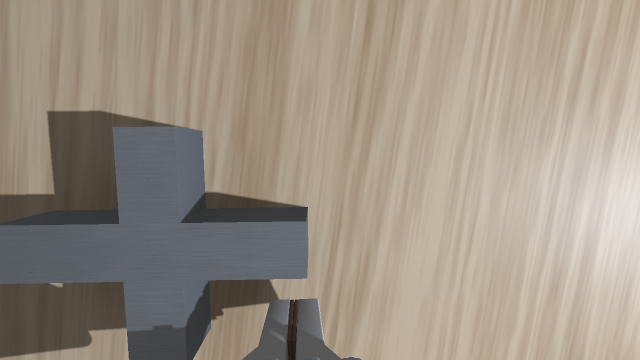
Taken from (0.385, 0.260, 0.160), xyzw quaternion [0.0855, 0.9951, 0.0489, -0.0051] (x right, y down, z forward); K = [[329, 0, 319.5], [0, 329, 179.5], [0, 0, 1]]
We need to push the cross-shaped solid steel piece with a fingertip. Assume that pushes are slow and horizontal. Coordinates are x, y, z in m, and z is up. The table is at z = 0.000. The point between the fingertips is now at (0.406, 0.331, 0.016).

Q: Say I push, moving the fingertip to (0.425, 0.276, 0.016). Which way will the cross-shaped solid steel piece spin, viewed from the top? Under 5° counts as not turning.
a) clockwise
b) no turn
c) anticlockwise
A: c

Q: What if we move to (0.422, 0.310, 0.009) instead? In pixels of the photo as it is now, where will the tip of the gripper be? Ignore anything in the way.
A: (254, 267)

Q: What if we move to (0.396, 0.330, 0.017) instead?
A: (315, 306)

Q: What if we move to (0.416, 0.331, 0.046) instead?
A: (262, 355)

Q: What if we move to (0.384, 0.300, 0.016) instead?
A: (332, 236)

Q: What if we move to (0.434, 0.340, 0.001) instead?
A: (245, 320)

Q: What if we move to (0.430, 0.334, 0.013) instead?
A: (246, 321)

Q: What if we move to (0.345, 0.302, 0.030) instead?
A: (428, 235)
